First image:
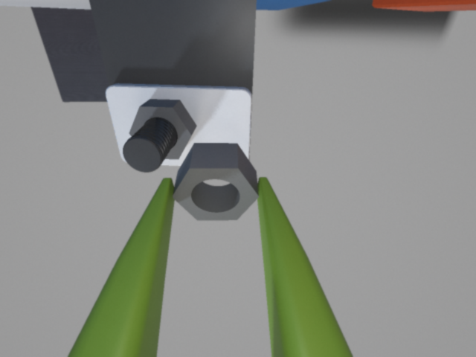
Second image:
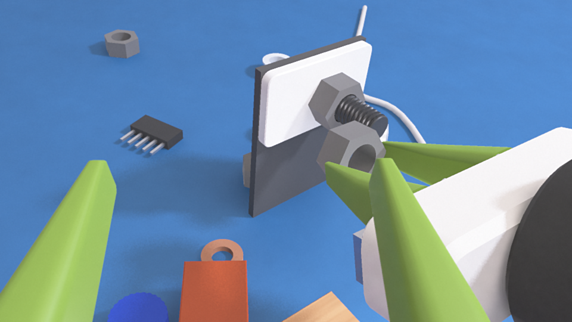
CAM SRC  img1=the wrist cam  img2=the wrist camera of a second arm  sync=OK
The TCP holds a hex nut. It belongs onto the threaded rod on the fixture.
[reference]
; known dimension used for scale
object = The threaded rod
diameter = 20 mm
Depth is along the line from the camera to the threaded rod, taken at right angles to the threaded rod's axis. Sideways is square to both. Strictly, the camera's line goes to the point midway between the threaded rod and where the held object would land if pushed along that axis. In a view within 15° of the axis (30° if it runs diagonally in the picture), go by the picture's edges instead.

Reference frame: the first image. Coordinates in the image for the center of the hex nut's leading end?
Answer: [217, 170]

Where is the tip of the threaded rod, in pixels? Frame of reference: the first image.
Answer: [141, 156]

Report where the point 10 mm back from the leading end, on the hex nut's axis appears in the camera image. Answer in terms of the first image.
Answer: [216, 185]

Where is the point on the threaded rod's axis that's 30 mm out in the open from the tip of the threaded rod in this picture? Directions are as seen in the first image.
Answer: [112, 190]

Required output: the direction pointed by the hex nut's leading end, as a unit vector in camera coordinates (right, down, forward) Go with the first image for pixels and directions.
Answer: [-0.02, -0.68, 0.73]

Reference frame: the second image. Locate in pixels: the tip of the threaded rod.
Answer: [378, 130]

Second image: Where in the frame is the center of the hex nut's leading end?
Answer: [341, 150]

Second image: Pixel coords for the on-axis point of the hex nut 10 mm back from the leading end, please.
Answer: [353, 156]

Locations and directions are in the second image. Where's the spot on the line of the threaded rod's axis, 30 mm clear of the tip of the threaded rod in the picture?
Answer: [415, 155]

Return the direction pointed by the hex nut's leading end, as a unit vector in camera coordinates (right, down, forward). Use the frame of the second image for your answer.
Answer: [-0.58, -0.39, 0.72]

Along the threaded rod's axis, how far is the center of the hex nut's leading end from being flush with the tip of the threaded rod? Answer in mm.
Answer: 5.0 mm

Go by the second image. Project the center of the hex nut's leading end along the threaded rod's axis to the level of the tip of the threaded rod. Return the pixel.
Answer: [335, 145]

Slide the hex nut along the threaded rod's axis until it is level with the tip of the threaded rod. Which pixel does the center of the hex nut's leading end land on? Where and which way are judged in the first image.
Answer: [218, 165]

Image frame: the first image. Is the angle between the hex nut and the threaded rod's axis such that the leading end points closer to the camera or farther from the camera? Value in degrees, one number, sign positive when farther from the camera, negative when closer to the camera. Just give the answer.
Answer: -8

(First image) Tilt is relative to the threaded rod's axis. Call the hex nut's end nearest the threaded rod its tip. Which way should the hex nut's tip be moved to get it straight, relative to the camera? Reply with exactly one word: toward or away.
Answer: away

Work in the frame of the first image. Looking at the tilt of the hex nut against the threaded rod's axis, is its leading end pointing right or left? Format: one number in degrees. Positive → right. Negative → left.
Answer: -10

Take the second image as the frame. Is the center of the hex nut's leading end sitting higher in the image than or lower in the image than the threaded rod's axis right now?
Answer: lower

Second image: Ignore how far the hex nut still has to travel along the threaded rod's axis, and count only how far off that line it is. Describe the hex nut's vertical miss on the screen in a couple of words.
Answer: Too far down
